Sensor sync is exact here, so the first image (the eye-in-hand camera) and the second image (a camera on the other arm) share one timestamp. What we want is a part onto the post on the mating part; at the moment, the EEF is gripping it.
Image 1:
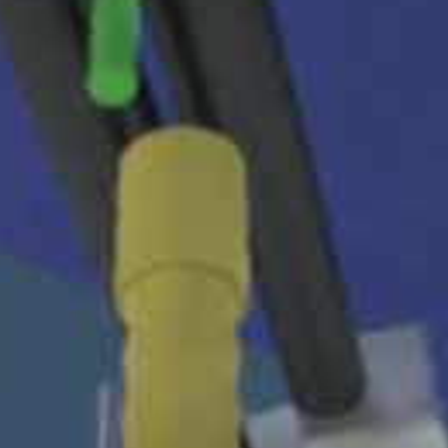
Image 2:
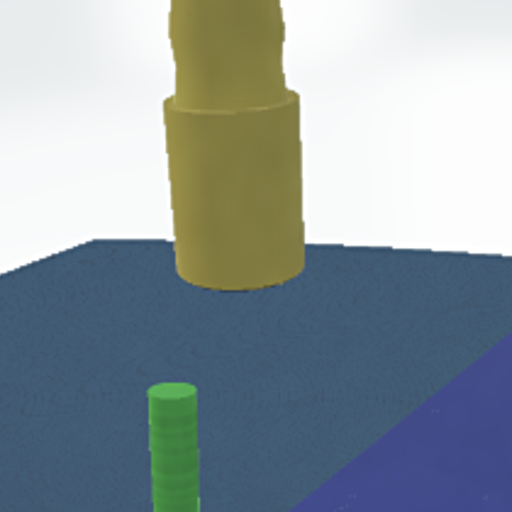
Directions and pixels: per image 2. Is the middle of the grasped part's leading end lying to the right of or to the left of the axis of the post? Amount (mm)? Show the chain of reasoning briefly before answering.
Leading end at (241, 267), post at (172, 390)
Gap along the axis ≈ 14.2 mm
Pushed straight on, it lands at (241, 396)
Its miss has a component of 69.5 px right
Scale that way ≈ 9.27 px/mm
Offset = 69.5 / 9.27 = 7.5 mm
=> Right, 7.5 mm

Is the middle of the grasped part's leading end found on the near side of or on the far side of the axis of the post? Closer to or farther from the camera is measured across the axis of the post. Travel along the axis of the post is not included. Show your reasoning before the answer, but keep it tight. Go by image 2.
Image 2: leading end at (241, 267), post at (172, 390)
Image 1: leading end at (182, 167), post at (111, 86)
Let g be the gap along the axis, d the offset away from image 2's camera, and s the offset to the right in image 2
s ≈ 7.5 mm
In image 2 it looks 12.4 mm out along the axis: 0.94 g + 0.34 d - 0.01 s = 12.4
In image 1 it looks 8.2 mm out along the axis: 0.58 g - 0.78 d - 0.24 s = 8.2
Solving: g = 14.1 mm, d = -2.3 mm
=> Near side

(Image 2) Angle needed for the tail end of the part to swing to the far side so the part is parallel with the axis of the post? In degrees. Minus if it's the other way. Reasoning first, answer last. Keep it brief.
If it were straight, the part would be seen about 77° from end-on
It's seen about 68° from end-on
Its tail end leans 77 - 68 = 9° to the near side, so its leading end points to the far side
=> +9

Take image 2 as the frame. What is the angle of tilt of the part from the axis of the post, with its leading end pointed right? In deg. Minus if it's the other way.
+3
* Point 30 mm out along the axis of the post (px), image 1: (103, 265)
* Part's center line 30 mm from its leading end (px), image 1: (181, 407)
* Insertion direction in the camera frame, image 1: [-0.04, -0.79, 0.62]
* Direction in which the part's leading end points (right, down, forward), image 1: [-0.02, -0.88, 0.48]
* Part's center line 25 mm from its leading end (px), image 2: (226, 25)
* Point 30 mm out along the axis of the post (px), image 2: (163, 113)
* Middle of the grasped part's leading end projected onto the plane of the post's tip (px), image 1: (181, 90)
